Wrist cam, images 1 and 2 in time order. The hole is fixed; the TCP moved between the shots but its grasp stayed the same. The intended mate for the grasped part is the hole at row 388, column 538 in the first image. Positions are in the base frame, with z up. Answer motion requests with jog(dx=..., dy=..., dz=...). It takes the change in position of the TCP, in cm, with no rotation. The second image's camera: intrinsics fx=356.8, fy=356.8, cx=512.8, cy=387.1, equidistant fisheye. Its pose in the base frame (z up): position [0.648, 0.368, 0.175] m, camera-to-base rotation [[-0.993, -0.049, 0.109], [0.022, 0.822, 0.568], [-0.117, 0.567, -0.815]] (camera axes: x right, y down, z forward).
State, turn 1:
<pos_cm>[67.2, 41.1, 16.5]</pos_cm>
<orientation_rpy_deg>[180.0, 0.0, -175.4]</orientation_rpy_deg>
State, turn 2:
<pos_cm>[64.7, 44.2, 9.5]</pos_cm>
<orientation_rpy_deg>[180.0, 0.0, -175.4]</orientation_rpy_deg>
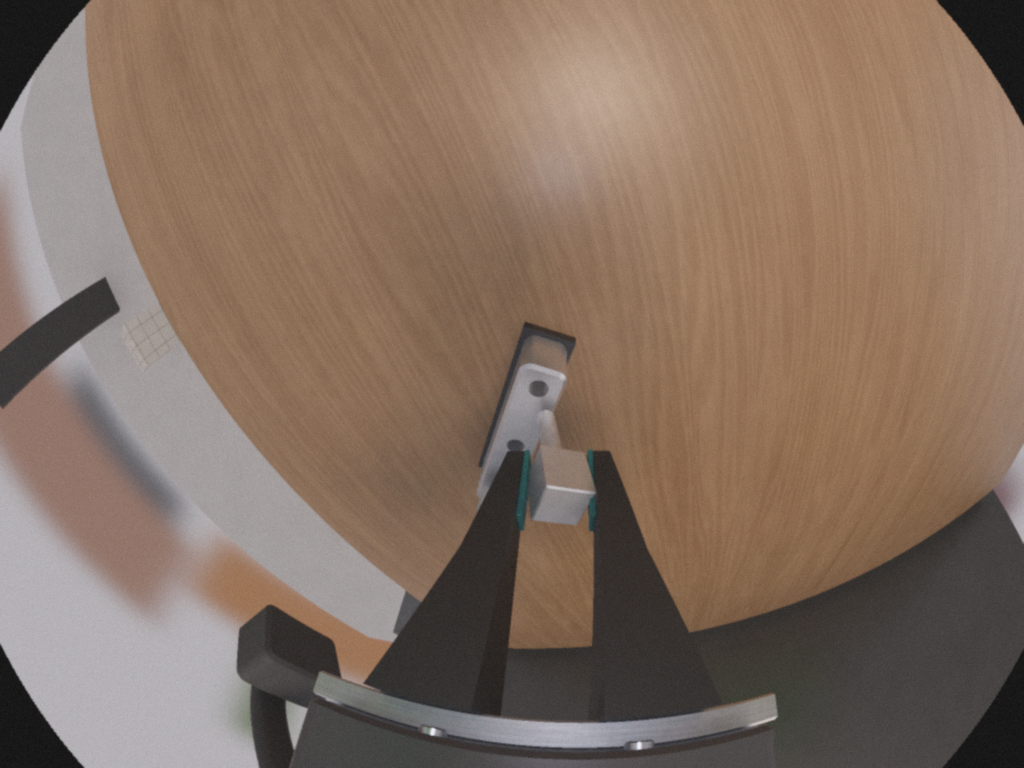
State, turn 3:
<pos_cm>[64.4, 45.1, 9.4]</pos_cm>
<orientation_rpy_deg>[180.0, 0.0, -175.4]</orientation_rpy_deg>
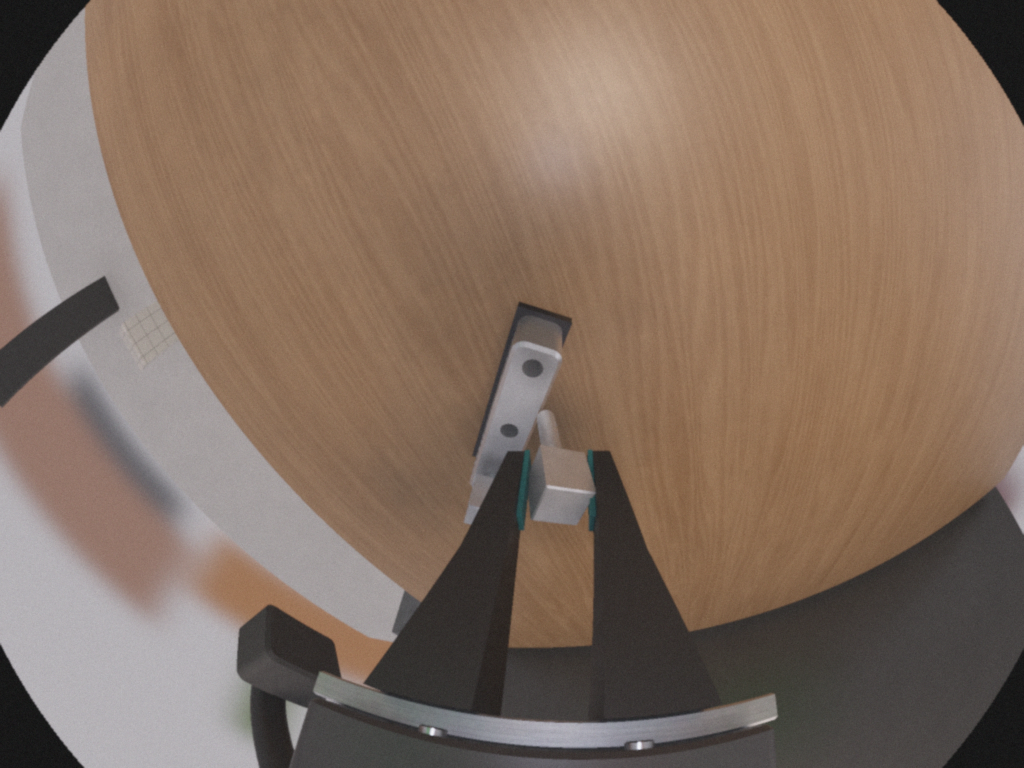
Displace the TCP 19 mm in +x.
jog(dx=1.9, dy=0.0, dz=0.0)
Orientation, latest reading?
[180.0, 0.0, -175.4]
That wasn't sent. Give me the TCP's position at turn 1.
[67.2, 41.1, 16.5]
